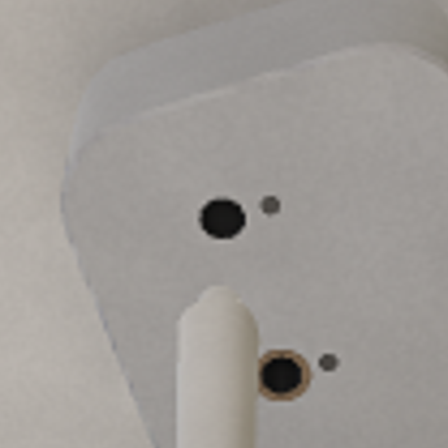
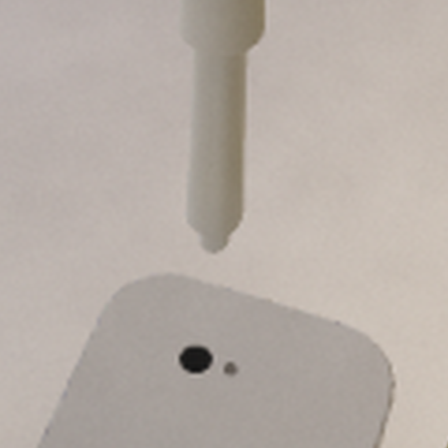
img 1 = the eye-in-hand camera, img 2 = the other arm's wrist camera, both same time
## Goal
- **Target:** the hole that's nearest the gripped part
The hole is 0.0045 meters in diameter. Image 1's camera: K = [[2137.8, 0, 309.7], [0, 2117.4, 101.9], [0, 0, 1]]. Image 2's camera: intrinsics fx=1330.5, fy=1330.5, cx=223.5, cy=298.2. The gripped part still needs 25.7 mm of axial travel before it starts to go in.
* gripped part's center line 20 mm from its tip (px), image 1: (216, 412)
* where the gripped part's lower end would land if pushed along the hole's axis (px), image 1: (222, 190)
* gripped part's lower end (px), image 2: (213, 241)
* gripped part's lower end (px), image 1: (219, 303)
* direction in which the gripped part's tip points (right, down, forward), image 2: [-0.03, 0.54, 0.84]
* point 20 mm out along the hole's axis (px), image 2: (197, 281)
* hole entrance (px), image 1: (222, 219)
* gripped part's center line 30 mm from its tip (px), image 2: (219, 81)
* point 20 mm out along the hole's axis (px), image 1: (220, 306)

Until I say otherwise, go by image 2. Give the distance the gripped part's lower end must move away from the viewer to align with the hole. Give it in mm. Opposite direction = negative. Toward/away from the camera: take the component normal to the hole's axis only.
-2.5

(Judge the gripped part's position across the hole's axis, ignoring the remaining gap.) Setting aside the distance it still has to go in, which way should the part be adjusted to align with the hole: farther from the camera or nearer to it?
Nearer

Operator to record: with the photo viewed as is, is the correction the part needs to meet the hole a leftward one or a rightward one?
Leftward

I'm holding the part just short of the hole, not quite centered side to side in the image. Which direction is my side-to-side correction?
Leftward.
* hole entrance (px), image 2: (195, 359)
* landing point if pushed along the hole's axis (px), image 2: (209, 344)
